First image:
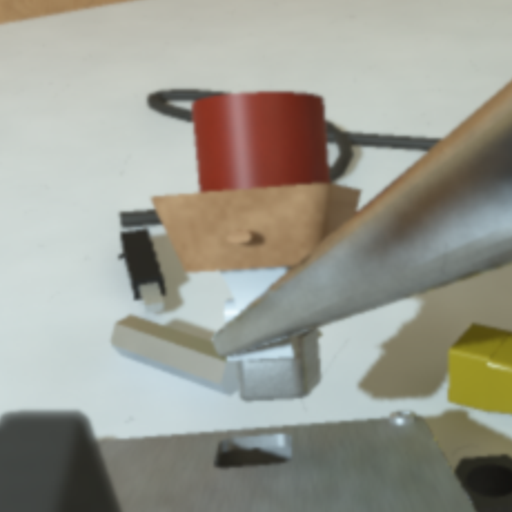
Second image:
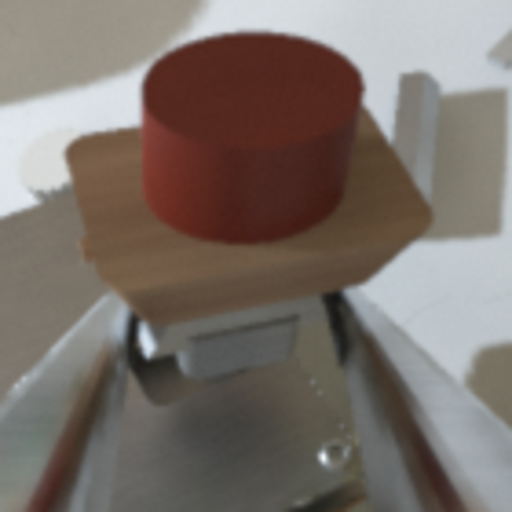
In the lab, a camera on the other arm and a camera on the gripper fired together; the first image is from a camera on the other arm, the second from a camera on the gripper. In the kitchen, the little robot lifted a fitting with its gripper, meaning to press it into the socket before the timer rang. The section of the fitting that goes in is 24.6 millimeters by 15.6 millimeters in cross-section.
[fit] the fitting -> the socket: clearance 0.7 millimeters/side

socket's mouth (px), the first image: (254, 450)
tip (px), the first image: (282, 391)
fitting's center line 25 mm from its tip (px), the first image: (273, 284)
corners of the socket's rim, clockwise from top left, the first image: (220, 438), (291, 433), (291, 462), (211, 469)
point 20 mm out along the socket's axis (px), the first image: (247, 363)
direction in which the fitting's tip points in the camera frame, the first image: [0.07, 0.99, 0.10]
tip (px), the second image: (231, 341)
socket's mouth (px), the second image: (190, 359)
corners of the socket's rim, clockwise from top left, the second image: (122, 353), (224, 311), (259, 365), (153, 411)
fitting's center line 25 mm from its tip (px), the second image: (238, 262)
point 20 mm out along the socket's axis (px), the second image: (188, 304)
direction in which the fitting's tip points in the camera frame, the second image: [-0.04, 0.65, 0.76]
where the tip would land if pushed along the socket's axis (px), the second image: (230, 372)
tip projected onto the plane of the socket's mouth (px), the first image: (286, 440)
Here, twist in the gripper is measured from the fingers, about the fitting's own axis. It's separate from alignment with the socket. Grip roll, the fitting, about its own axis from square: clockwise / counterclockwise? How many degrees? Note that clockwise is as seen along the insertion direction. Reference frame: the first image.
17 degrees counterclockwise
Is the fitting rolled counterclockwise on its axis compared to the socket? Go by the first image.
no
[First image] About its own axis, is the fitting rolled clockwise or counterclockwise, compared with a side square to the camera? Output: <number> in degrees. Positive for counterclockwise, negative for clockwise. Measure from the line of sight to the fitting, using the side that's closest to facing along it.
-12
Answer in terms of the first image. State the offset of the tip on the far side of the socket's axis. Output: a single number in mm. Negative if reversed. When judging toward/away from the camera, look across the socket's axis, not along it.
6.1
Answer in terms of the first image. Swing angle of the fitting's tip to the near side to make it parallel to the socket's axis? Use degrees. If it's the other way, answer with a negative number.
-3
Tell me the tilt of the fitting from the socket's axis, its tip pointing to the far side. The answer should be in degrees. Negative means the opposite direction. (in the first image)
-3
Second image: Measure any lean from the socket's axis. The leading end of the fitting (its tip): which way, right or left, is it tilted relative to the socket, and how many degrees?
Left, 2°
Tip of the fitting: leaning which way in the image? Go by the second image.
Left
